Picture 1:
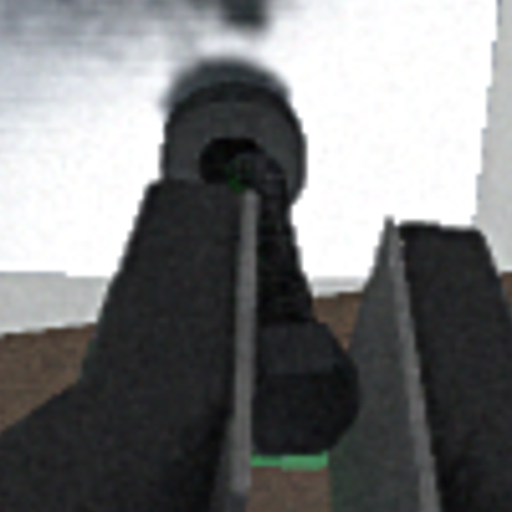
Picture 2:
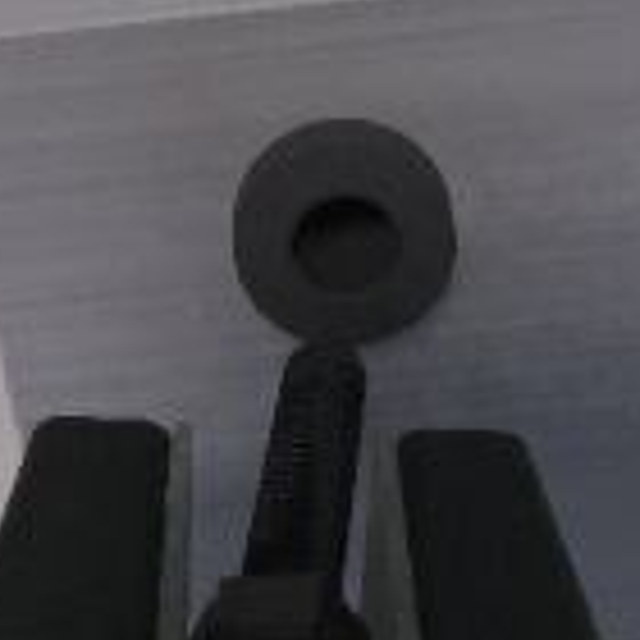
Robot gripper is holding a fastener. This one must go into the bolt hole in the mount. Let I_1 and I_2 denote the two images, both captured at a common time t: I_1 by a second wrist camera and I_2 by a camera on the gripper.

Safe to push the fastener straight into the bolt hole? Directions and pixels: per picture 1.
No. Tilt the fastener's tail end 6° left, pivoting on its leading end. Move the fastener 2.1 mm left and 4.8 mm away from the camera. Then push it straight in.
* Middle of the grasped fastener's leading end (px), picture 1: (253, 175)
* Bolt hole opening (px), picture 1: (233, 169)
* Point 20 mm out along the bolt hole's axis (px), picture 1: (226, 276)
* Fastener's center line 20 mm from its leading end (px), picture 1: (276, 296)
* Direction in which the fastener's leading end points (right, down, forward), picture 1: [-0.16, -0.56, 0.81]
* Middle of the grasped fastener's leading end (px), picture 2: (325, 375)
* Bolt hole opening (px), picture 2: (345, 248)
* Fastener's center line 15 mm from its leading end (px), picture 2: (305, 494)
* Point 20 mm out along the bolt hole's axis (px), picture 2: (358, 387)
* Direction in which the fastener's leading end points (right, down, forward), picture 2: [0.06, -0.54, 0.84]
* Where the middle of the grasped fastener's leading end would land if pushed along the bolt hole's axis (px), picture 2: (320, 311)
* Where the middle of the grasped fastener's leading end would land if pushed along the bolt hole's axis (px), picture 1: (255, 129)
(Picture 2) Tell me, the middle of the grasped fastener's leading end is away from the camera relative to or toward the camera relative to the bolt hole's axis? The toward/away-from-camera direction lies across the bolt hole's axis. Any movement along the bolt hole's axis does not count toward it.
Away
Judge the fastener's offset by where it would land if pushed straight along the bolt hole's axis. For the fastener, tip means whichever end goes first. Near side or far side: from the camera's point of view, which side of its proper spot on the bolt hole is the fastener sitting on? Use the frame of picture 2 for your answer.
Far side
